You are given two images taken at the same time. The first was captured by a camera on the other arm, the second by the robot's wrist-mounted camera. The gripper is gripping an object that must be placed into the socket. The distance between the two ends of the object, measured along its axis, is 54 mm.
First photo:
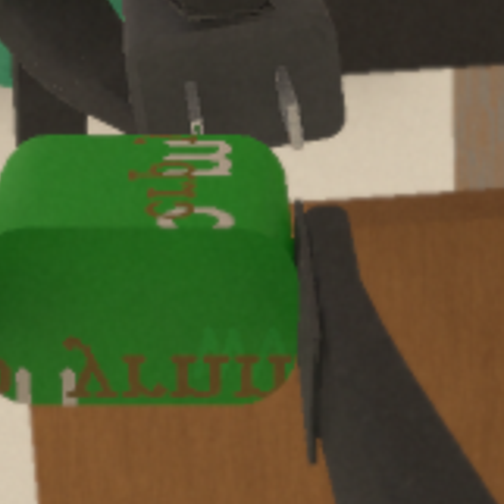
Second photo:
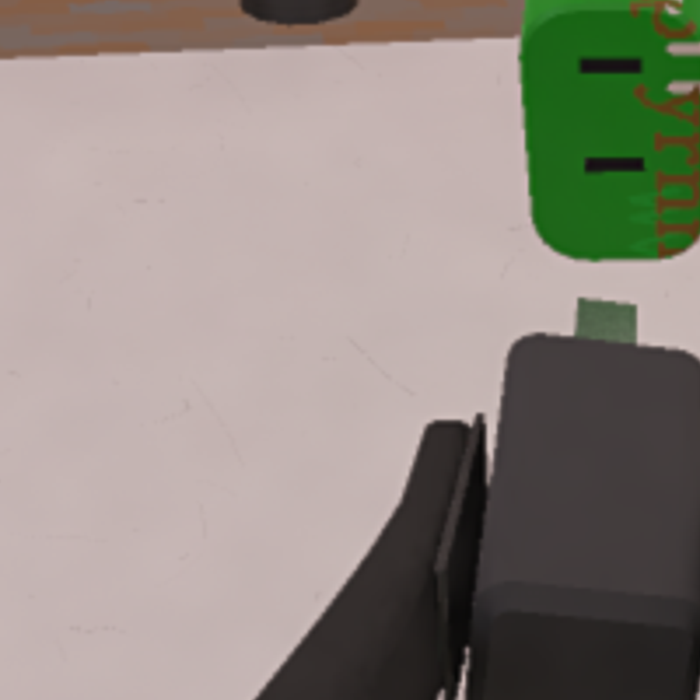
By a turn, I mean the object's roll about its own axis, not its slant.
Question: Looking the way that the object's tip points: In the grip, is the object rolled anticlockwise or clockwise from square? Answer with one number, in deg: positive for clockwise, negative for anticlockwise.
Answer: +8.8

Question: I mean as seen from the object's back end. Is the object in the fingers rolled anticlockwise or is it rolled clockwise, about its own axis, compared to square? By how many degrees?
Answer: Clockwise, 8.8 degrees
